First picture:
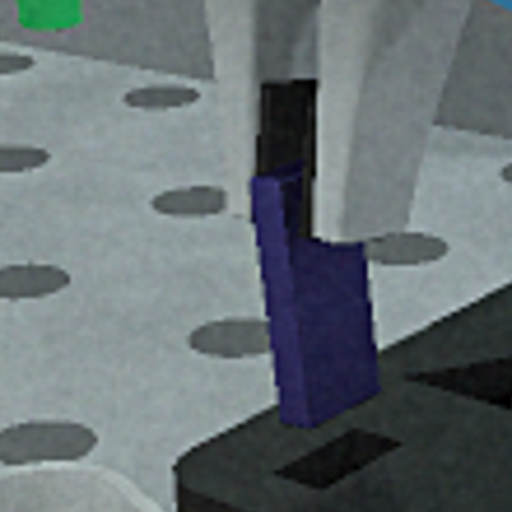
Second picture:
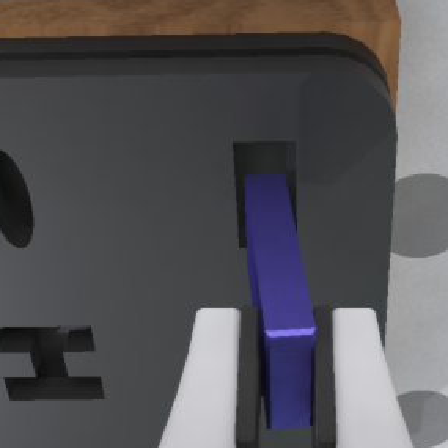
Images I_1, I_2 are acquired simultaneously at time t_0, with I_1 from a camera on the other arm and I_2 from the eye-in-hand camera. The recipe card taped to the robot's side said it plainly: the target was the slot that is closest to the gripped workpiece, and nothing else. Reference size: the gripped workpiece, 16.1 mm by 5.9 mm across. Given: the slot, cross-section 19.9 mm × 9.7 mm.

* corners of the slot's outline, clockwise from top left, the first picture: x=271, y=473, x=355, y=427, x=405, y=443, x=321, y=490
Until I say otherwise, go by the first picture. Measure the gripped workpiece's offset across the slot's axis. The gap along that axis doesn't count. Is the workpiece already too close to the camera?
Yes
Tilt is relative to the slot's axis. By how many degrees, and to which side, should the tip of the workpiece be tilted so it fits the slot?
5° to the left
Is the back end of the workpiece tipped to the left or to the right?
left
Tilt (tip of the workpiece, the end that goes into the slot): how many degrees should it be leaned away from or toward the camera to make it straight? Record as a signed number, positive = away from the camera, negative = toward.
4°
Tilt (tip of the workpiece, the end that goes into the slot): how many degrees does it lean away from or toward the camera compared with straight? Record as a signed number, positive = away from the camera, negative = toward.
-4°
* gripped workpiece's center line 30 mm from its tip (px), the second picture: x=285, y=348
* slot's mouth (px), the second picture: x=266, y=196
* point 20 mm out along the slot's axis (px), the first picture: x=334, y=333
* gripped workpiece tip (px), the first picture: x=331, y=409
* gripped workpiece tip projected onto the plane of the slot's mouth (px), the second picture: x=266, y=190
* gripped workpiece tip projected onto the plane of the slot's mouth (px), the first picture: x=333, y=461
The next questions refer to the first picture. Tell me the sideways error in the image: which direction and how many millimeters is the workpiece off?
Left, 0.8 mm
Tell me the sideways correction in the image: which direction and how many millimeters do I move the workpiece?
Right, 0.8 mm
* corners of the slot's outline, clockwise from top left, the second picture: x=232, y=142, x=295, y=141, x=297, y=247, x=239, y=248
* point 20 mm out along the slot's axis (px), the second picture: x=263, y=270
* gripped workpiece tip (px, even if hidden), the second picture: x=264, y=218
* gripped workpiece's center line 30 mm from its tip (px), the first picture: x=307, y=209
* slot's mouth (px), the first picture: x=338, y=458
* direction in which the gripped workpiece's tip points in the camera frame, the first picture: [0.11, 0.86, 0.50]
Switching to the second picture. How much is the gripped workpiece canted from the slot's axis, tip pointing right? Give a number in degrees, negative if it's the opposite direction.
-6
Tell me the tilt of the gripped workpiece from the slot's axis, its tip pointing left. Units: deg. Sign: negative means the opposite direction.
+6
